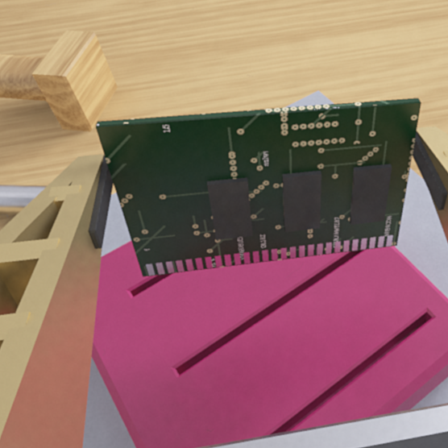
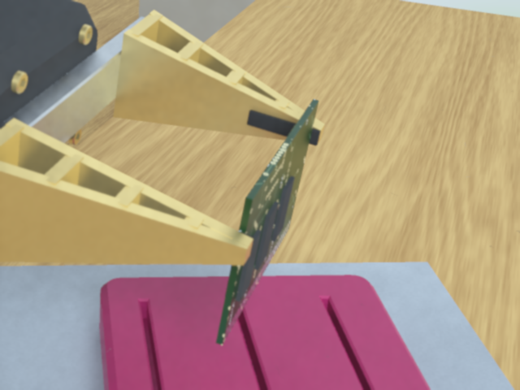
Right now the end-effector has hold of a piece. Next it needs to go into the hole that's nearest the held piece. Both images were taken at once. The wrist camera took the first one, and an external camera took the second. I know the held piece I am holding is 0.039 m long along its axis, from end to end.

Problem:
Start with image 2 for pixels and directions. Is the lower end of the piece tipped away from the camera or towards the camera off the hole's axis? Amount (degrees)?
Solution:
6° away

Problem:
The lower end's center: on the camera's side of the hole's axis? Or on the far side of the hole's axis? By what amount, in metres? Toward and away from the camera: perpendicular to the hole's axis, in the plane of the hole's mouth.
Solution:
0.001 m to the camera's side

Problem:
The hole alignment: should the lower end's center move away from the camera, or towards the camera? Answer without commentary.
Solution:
Away

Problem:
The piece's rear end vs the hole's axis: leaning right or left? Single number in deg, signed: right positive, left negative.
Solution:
6

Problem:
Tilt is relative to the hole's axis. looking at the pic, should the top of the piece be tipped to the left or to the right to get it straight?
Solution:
left

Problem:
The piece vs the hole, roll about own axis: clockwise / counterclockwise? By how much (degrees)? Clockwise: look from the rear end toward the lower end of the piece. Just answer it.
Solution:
27° clockwise

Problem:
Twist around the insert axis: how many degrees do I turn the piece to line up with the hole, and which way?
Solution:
27°, counterclockwise
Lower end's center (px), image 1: [274, 258]
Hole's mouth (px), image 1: [277, 303]
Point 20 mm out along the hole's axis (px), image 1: [268, 260]
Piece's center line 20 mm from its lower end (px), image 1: [271, 192]
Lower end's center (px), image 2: [255, 281]
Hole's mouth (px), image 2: [253, 353]
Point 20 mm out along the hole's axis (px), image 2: [260, 285]
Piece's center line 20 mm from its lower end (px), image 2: [270, 213]
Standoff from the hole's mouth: 0.022 m
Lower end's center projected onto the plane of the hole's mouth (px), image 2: [248, 355]
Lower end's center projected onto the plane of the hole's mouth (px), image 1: [283, 305]

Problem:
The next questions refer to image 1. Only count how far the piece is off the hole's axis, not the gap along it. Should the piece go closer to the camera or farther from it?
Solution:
Farther

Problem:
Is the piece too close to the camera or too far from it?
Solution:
Too close
